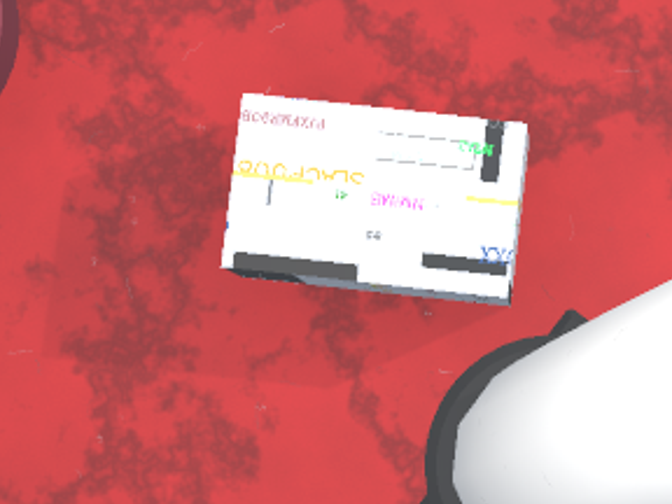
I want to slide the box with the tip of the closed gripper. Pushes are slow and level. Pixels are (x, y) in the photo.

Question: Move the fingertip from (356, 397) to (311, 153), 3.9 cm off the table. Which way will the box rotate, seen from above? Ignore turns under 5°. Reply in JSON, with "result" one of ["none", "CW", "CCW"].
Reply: {"result": "CW"}
